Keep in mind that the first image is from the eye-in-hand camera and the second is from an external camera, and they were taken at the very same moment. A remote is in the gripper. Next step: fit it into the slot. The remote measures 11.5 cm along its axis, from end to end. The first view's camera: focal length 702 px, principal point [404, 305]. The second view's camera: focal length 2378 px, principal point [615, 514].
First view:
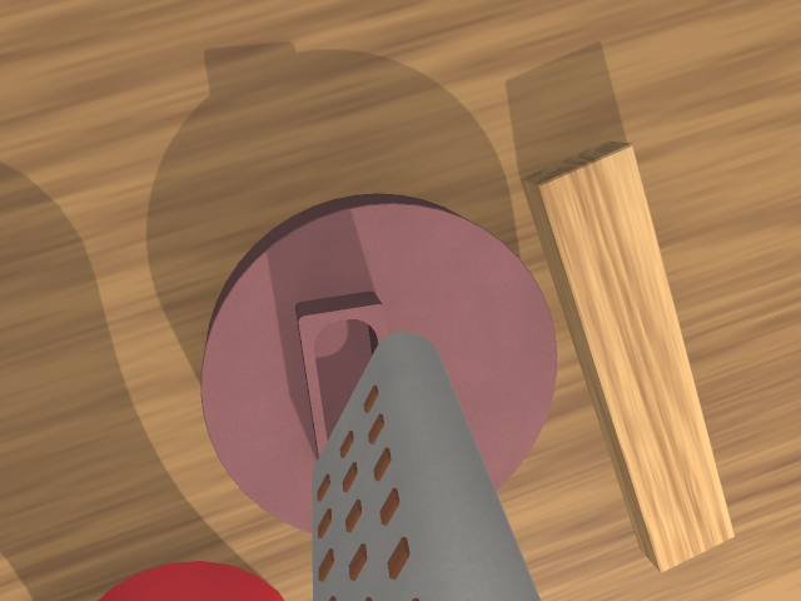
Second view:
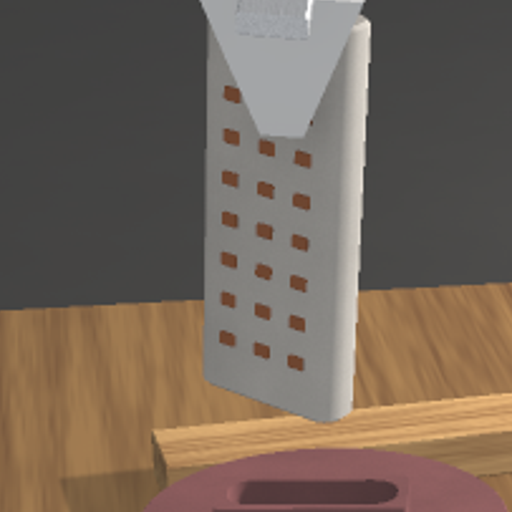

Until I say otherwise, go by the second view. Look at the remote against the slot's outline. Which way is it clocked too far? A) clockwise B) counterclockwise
A

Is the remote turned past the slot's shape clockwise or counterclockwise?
clockwise

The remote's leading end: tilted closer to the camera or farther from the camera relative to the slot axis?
Farther

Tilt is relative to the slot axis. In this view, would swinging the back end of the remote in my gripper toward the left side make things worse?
No

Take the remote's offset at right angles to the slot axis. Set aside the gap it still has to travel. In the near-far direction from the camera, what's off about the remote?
It's too far from the camera.

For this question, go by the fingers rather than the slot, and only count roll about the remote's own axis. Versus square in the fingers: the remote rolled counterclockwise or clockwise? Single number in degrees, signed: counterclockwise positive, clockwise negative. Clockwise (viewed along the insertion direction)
-31
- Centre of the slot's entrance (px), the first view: [353, 403]
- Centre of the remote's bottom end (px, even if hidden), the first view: [373, 416]
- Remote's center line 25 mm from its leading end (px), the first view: [384, 478]
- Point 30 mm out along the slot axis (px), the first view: [371, 453]
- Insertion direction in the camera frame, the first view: [-0.21, -0.27, 0.94]
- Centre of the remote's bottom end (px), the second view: [276, 395]
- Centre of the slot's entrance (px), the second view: [312, 492]
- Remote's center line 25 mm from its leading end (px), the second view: [279, 315]
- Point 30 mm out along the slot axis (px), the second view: [309, 395]
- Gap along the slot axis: 29.5 mm
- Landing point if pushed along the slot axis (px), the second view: [281, 489]
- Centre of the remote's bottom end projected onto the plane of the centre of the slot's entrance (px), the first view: [356, 371]

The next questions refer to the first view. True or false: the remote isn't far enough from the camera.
True

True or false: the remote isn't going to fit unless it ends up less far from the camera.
False
